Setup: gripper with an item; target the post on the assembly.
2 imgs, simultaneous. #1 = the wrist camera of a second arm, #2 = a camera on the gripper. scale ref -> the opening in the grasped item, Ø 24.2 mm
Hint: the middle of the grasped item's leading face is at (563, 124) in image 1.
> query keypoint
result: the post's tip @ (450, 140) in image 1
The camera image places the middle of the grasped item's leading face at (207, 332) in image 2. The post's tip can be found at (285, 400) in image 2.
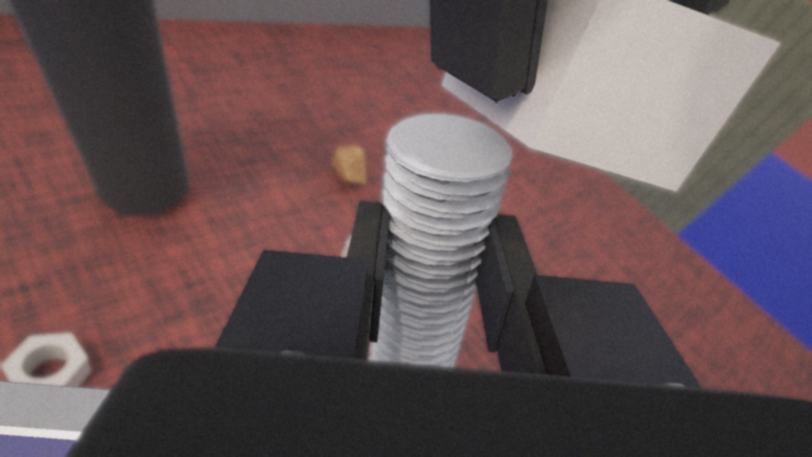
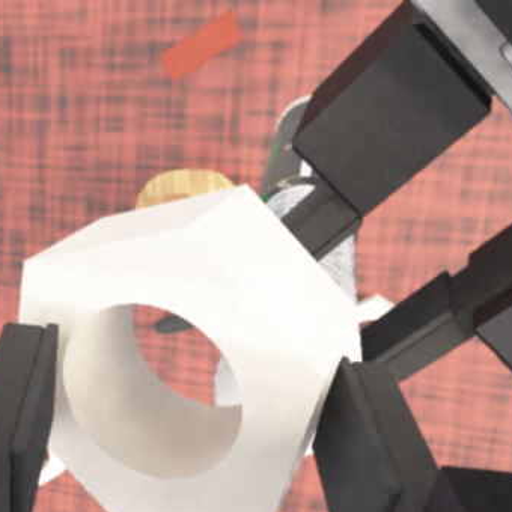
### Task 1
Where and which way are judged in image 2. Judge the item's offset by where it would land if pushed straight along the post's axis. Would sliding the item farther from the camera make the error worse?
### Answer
No
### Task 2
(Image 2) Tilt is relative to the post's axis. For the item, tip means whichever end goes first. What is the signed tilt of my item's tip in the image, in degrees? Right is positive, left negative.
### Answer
13°
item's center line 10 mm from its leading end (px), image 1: (592, 65)
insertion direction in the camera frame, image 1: [-0.10, 0.76, 0.64]
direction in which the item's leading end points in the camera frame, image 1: [-0.29, 0.80, 0.52]
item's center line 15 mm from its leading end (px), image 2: (166, 376)
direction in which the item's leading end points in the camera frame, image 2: [0.42, -0.45, 0.79]
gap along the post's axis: 6.5 mm
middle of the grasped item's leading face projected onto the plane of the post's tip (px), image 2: (213, 312)
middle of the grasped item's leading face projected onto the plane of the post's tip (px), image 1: (552, 157)
